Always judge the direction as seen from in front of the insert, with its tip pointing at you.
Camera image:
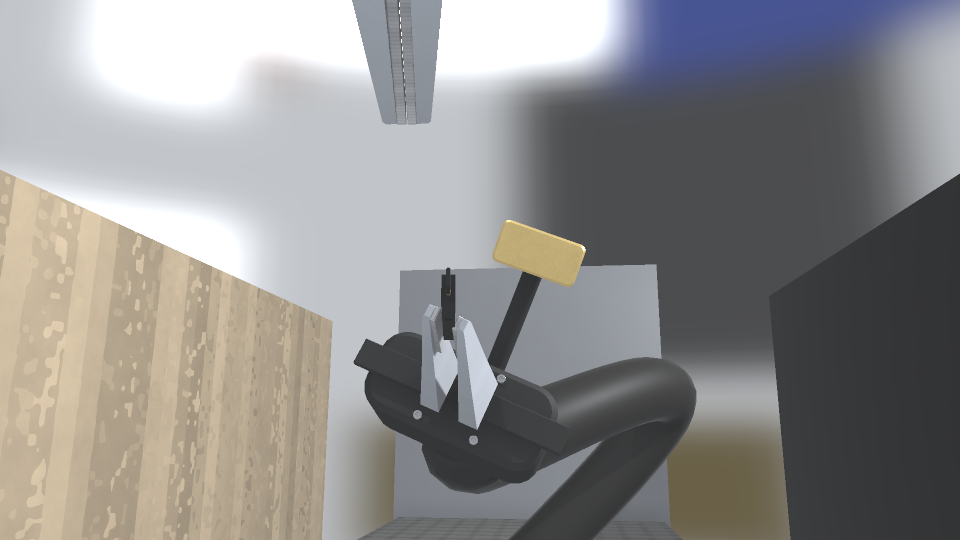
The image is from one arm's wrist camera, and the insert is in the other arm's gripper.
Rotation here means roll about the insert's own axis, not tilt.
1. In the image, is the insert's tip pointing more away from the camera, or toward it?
Toward
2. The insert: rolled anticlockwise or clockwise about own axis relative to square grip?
Anticlockwise
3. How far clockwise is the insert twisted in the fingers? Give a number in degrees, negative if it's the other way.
-24
